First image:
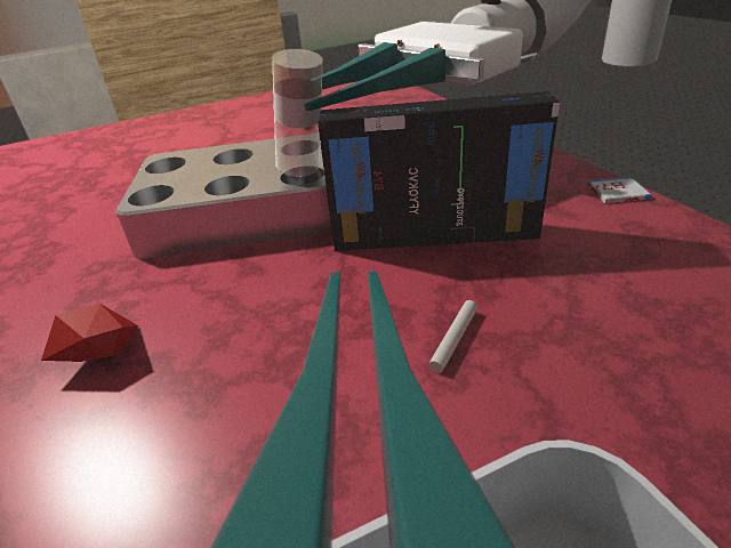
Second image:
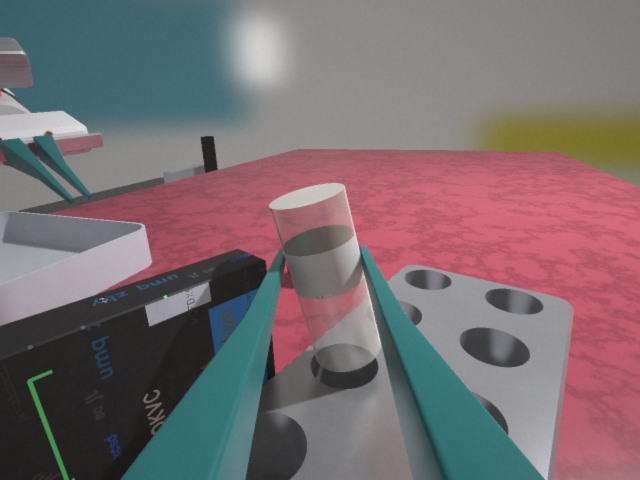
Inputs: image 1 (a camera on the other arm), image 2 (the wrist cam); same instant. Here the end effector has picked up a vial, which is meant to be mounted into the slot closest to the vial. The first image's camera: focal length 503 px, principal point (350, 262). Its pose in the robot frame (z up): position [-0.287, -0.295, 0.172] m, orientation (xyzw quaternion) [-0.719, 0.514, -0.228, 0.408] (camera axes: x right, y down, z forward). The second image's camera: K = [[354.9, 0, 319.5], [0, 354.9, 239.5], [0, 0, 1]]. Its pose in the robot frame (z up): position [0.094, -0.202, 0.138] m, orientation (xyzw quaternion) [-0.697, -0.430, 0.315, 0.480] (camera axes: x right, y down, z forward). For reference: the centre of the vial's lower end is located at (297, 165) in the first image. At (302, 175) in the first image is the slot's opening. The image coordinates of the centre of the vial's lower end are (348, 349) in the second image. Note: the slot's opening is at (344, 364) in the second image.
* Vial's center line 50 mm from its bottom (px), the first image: (297, 92)
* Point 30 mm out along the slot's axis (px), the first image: (295, 131)
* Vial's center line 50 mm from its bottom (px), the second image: (320, 245)
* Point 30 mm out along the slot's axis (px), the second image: (344, 303)
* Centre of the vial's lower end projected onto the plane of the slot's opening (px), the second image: (348, 362)
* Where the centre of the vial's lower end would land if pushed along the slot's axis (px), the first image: (299, 175)
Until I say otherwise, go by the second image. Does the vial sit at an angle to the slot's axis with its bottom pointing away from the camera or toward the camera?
Away
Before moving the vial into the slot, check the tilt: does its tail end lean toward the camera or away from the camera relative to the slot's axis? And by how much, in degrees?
Toward, 2°
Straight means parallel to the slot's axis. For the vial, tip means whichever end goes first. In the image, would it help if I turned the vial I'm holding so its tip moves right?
No
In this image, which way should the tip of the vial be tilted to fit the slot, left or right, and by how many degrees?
Left, 13 degrees
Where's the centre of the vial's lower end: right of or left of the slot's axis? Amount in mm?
Right, 2 mm
